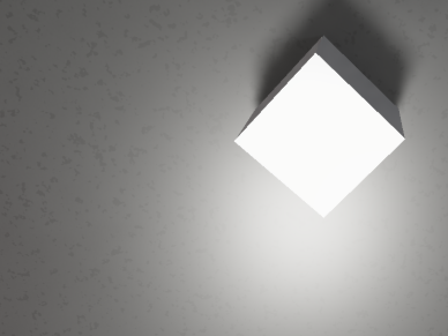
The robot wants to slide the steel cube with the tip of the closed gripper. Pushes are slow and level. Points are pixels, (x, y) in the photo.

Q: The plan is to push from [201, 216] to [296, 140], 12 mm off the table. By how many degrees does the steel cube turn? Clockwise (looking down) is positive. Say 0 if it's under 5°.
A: 0
